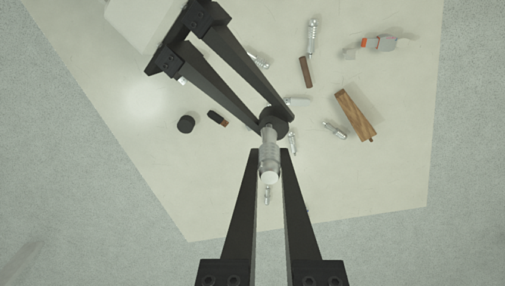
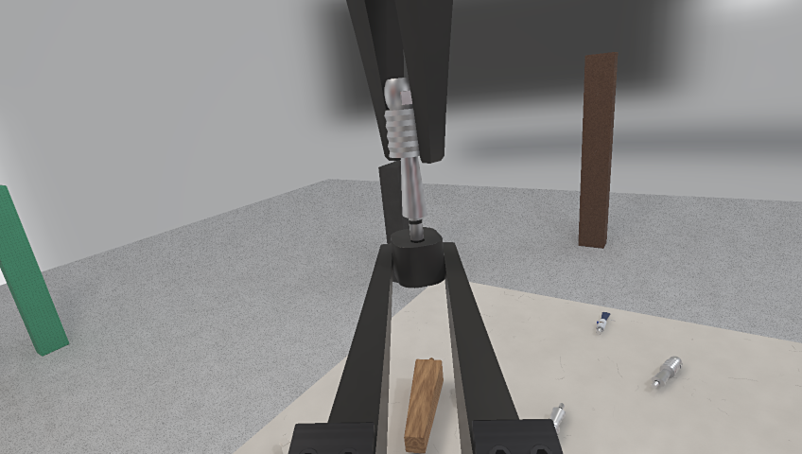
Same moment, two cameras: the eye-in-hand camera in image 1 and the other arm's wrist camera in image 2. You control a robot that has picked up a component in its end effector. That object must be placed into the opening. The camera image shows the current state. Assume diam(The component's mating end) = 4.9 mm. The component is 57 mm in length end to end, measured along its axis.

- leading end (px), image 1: (268, 126)
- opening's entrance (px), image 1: (268, 125)
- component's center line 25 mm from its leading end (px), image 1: (269, 145)
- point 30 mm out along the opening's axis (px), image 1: (269, 149)
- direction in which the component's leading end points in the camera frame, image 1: [0.03, -0.55, 0.83]
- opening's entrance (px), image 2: (417, 240)
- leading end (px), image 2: (417, 238)
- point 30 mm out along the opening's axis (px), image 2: (410, 160)
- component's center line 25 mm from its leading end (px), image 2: (410, 172)
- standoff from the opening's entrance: 1 mm
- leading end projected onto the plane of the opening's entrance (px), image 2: (417, 240)
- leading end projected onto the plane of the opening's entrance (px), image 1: (268, 125)
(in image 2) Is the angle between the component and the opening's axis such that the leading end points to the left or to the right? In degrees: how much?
0°
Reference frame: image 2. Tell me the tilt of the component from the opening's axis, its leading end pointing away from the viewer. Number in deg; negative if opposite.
0
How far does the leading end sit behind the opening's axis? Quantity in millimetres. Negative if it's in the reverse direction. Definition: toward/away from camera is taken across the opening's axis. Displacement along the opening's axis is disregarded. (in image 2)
0
